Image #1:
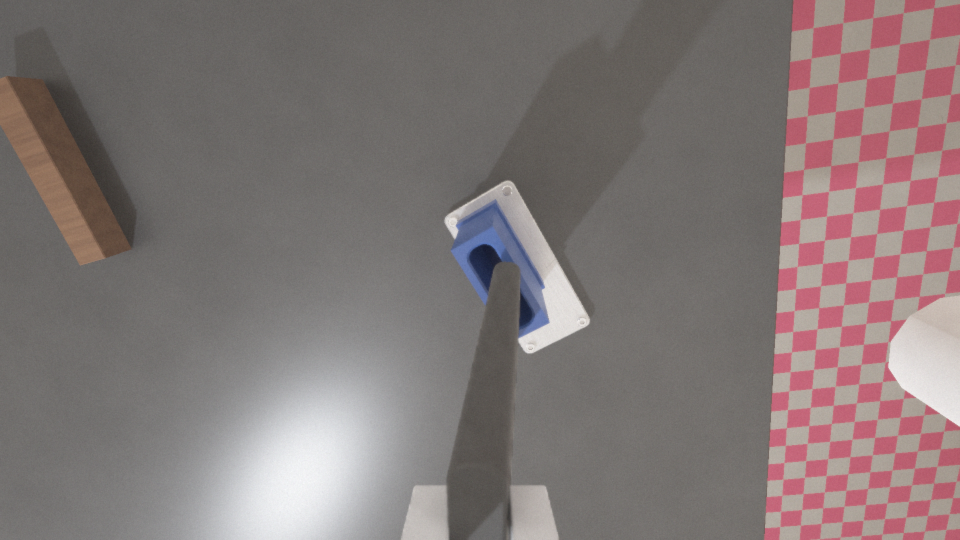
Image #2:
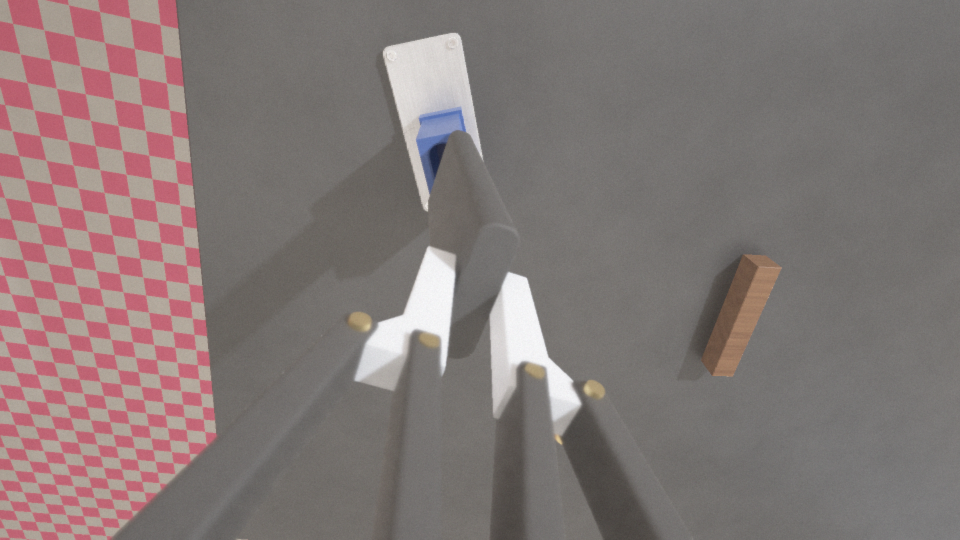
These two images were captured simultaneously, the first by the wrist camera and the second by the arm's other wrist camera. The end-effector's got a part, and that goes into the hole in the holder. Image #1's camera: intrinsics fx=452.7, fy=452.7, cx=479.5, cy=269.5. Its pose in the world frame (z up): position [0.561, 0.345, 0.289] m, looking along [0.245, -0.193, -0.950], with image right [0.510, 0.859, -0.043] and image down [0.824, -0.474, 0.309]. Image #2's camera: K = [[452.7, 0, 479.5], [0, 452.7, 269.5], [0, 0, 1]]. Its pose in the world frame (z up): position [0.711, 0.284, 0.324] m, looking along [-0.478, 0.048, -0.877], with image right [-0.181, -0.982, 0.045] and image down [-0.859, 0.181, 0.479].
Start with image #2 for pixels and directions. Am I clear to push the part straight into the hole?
No. Swing the part's tail end 4 degrees left, pivoting on its tip. Turn it 31 degrees counterclockwise, as seen from its tail end. Move the part 9.1 mm to the far side. Then push it straight in.
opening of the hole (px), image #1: (501, 287)
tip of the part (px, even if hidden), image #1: (506, 305)
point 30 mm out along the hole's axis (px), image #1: (501, 310)
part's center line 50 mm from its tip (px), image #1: (500, 357)
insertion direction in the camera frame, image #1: [0.04, -0.31, 0.95]
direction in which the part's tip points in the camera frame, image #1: [0.11, -0.34, 0.93]
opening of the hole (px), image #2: (449, 186)
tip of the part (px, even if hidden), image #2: (449, 172)
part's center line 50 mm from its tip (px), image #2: (455, 202)
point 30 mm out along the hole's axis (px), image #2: (448, 205)
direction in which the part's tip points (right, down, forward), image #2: [-0.12, -0.46, 0.88]
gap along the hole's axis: 3.2 mm
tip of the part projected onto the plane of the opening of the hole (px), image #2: (449, 171)
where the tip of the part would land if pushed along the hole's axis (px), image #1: (506, 303)
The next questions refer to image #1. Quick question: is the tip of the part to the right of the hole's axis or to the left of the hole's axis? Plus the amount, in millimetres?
right, 2.3 mm
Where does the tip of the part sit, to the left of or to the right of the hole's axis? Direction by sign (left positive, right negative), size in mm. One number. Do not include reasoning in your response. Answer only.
-2.3
